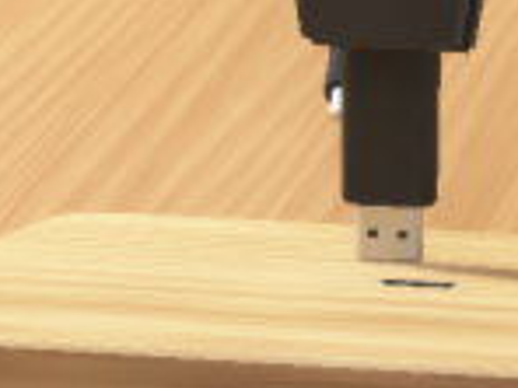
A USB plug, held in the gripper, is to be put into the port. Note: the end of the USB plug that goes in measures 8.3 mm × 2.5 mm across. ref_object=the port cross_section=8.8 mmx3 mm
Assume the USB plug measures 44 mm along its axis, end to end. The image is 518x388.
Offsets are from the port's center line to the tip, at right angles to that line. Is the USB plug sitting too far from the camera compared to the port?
Yes

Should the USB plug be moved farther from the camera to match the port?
No

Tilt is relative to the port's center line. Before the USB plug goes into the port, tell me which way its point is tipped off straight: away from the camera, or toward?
Away

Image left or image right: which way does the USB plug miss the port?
Image left

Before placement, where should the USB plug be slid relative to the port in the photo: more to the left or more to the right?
It should be slid more to the right.
